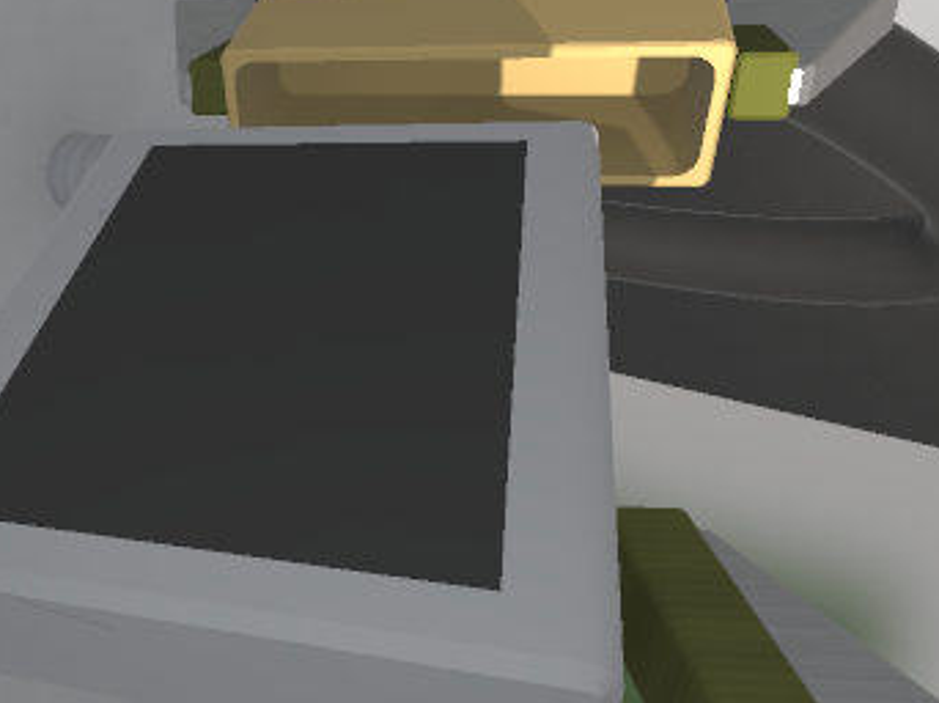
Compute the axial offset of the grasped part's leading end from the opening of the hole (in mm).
15.5
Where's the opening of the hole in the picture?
(453, 117)
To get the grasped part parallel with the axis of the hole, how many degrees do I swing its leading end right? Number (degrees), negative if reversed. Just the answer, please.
2
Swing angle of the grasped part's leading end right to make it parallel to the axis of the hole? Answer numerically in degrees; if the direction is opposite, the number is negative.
2
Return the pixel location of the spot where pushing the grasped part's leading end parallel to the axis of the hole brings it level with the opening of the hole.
(362, 112)
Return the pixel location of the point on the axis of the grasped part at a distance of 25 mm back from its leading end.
(295, 308)
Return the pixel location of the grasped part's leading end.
(339, 173)
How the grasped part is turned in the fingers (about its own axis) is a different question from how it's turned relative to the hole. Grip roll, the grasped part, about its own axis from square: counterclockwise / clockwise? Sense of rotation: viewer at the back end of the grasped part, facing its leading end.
counterclockwise
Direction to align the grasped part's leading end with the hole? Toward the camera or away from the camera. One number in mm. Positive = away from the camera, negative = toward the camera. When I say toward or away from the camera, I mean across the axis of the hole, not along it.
-2.3
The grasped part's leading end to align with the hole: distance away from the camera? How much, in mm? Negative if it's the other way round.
-2.3
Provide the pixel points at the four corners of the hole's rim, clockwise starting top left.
(231, 62), (720, 55), (695, 177), (244, 166)
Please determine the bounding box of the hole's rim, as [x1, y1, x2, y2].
[231, 55, 720, 177]
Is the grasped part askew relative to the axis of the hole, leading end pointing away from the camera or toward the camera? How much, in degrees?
1° toward
